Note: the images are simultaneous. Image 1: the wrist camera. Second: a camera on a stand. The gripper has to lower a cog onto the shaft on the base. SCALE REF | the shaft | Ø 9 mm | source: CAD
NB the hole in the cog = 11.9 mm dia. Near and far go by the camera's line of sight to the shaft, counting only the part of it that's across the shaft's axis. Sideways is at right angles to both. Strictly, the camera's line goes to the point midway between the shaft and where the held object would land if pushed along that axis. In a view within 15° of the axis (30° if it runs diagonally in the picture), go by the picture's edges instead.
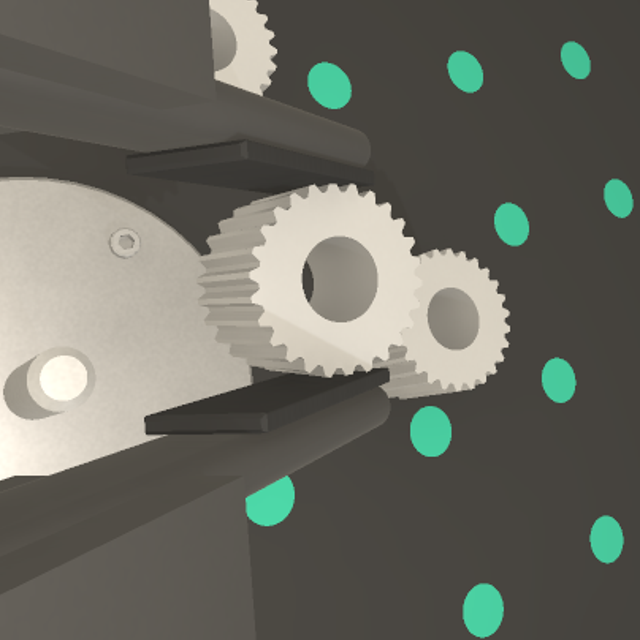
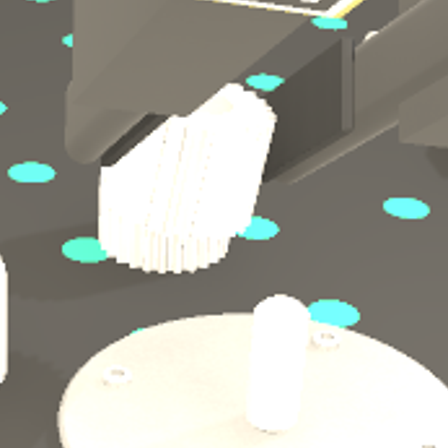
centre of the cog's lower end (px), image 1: (279, 283)
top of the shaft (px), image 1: (64, 378)
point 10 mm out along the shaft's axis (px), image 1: (80, 370)
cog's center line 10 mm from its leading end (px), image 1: (308, 281)
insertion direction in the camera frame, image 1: [-0.54, 0.20, 0.82]
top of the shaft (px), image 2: (282, 305)
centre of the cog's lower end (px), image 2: (176, 204)
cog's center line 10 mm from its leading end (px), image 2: (187, 152)
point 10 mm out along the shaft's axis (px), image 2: (288, 250)
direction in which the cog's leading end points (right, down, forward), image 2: [-0.23, 0.85, 0.48]
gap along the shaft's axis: 2.5 mm
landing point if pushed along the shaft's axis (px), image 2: (175, 217)
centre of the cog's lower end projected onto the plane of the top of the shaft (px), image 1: (273, 286)

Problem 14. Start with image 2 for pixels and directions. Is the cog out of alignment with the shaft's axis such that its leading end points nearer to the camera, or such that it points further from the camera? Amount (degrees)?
2 deg nearer

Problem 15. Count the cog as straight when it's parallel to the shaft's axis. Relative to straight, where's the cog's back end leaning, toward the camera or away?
It's leaning away from the camera.

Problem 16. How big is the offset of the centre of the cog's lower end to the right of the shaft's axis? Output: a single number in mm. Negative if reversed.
-19.3

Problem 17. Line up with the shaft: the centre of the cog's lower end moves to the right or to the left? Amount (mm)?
19.3 mm right

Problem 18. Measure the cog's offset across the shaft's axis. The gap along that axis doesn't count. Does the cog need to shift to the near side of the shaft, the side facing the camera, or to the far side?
near

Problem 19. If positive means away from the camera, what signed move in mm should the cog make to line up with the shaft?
-28.0 mm

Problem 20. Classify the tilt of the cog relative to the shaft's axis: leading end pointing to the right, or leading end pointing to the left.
left

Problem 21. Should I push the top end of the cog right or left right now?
Left
